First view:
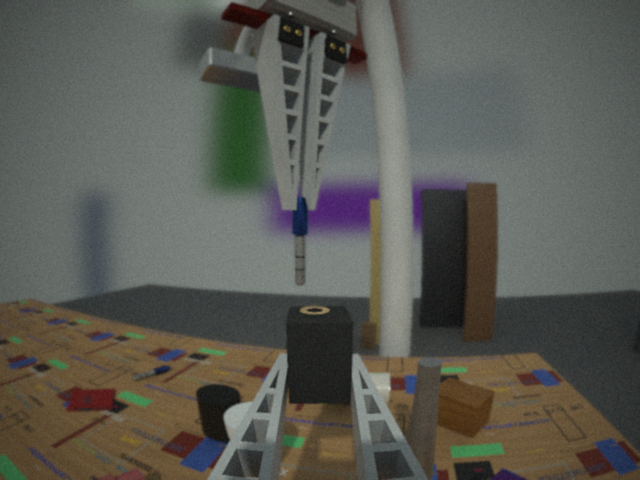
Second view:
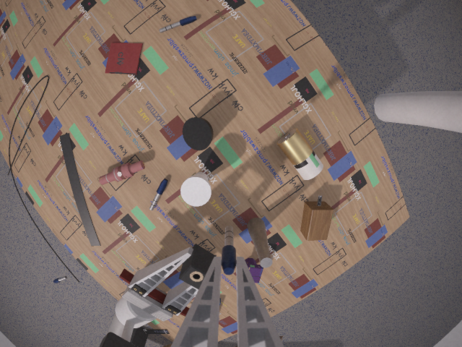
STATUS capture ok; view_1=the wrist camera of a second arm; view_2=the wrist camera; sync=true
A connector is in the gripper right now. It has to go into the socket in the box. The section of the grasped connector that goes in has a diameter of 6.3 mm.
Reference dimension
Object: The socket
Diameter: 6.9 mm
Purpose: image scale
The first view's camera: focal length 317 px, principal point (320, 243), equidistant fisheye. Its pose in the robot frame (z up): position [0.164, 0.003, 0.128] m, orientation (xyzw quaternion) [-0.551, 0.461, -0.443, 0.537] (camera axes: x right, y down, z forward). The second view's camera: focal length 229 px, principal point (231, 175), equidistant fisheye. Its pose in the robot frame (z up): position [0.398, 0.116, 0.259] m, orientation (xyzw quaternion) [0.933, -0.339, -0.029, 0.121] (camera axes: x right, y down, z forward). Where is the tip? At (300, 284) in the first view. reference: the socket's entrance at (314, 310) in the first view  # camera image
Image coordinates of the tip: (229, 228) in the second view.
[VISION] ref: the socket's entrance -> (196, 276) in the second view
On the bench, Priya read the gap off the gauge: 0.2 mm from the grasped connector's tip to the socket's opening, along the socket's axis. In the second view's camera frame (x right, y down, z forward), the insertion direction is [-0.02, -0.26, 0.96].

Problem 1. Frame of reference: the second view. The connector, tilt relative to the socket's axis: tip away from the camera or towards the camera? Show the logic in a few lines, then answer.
Tip at (229, 228)
50 mm back along its center line: (228, 269)
If it were straight, that would be at (230, 267)
The difference has a component of 2.5 px away from the camera
At about 1.28 px/mm, that's 2.5 / 1.28 = 2.0 mm
Its rear end leans asin(2.0 / 50) = 2° that way, so its tip points towards the camera
Final answer: towards

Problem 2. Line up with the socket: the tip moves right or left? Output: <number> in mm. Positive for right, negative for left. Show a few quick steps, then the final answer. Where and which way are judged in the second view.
Tip at (229, 228), socket at (196, 276)
Gap along the axis ≈ 0.2 mm
Pushed straight in, it lands at (229, 228)
Its miss has a component of 27.7 px right
Scale that way ≈ 1.19 px/mm
Offset = 27.7 / 1.19 = 23.3 mm
Final answer: -23.3

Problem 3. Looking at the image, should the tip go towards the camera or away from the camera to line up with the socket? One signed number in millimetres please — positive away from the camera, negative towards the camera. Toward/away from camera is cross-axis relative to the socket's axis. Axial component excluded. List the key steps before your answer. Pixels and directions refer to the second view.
The second view: tip at (229, 228), socket at (196, 276)
The first view: tip at (300, 284), socket at (314, 310)
Let g be the gap along the axis, d the offset away from the second view's camera, and s the offset to the right in the second view
s ≈ 23.4 mm
In the second view it looks -41.9 mm out along the axis: 0.66 g + 0.75 d - 0.06 s = -41.9
In the first view it looks 15.4 mm out along the axis: 0.97 g - 0.22 d + 0.14 s = 15.4
Solving: g = 0.2 mm, d = -54.2 mm
Final answer: +54.2

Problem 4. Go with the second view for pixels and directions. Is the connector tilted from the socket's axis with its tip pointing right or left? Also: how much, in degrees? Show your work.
Tip at (229, 228)
50 mm back along its center line: (228, 269)
If it were straight, that would be at (230, 267)
The difference has a component of 1.0 px left
At about 1.66 px/mm, that's 1.0 / 1.66 = 0.6 mm
Its rear end leans asin(0.6 / 50) = 1° that way, so its tip points right
Final answer: right, 1°
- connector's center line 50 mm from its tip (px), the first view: (300, 200)
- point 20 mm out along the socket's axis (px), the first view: (314, 262)
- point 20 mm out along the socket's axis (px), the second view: (194, 291)
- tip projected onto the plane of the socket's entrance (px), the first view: (300, 284)

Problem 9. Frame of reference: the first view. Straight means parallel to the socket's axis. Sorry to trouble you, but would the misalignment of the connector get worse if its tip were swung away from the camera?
Yes
